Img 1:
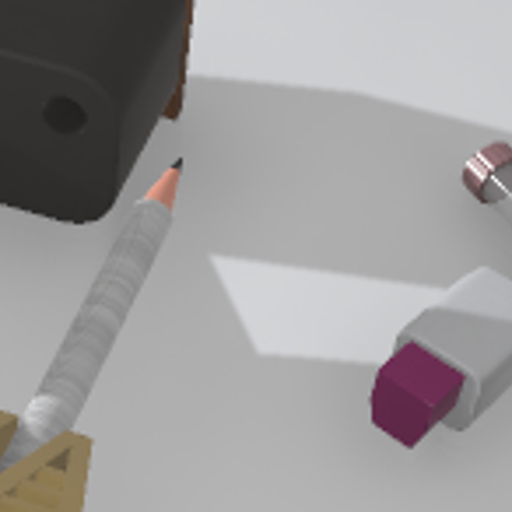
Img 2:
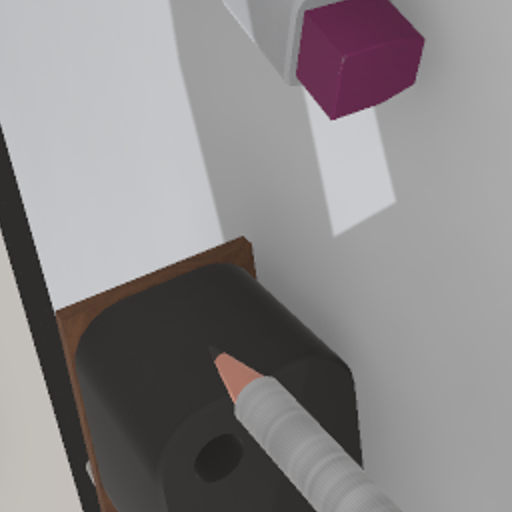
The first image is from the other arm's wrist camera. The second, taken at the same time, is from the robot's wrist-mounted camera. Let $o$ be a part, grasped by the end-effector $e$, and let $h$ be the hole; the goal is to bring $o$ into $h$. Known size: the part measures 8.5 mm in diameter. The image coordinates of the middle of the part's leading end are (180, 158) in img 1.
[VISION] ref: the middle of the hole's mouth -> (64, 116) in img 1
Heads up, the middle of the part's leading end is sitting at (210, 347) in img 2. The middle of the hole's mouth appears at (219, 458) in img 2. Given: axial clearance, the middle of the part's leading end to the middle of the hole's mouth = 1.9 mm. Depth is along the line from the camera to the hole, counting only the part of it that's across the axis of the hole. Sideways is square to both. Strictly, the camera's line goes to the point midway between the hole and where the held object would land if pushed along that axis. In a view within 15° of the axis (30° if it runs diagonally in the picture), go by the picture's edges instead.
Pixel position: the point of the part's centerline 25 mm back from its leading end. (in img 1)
(140, 238)
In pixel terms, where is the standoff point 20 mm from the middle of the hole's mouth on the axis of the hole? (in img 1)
(28, 176)
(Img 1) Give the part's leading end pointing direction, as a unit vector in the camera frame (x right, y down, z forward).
[0.35, -0.68, 0.64]
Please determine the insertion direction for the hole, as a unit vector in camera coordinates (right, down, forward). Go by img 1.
[0.35, -0.68, 0.64]
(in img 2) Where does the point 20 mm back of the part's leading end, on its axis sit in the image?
(263, 406)
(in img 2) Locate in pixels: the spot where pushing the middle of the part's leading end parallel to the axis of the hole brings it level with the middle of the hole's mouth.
(206, 342)
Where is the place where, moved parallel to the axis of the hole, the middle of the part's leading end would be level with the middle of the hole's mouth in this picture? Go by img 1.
(183, 153)
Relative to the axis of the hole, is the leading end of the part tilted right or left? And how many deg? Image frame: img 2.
0 degrees
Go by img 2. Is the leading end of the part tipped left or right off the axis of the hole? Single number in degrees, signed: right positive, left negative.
0
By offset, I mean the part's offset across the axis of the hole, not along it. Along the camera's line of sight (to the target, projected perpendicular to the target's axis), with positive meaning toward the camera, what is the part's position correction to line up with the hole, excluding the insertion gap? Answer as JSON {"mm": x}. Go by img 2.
{"mm": -23.6}
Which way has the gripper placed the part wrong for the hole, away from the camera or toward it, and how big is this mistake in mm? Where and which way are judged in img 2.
Toward the camera, 23.6 mm.
